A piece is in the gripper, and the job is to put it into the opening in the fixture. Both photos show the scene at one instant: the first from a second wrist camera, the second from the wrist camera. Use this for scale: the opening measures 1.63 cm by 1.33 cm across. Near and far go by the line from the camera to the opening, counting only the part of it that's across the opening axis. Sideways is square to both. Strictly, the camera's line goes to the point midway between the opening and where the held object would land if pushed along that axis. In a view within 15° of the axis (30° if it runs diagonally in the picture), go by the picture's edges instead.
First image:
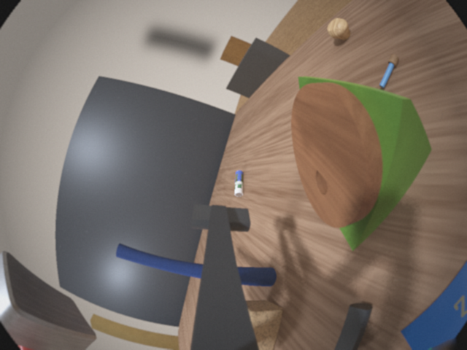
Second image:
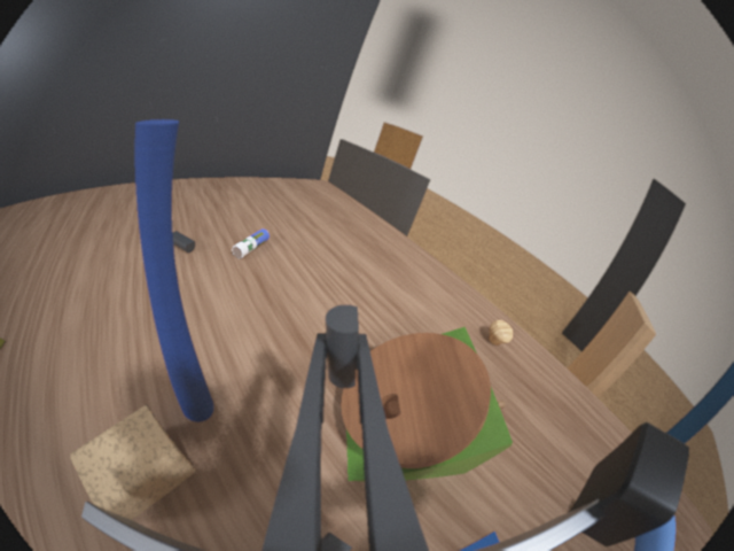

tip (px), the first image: [247, 220]
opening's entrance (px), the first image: [321, 182]
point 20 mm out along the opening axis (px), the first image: [292, 189]
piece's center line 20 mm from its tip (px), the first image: [214, 217]
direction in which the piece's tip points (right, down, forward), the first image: [0.98, 0.10, 0.14]
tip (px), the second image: [345, 374]
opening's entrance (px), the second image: [390, 405]
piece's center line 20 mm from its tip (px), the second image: [345, 342]
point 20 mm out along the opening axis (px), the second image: [381, 389]
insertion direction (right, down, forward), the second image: [0.30, 0.78, 0.55]
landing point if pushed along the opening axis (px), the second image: [377, 420]
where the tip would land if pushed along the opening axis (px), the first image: [325, 199]

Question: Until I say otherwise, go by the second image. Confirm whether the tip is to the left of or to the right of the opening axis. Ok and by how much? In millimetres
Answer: 10.7 mm left

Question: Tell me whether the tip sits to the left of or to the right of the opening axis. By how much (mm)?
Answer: 10.7 mm left

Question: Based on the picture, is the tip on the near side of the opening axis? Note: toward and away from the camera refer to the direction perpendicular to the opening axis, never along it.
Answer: yes

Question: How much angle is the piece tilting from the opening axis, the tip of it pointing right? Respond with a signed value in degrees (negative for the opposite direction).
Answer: -20.1

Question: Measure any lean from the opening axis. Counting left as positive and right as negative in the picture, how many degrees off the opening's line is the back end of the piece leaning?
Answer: -20.1°
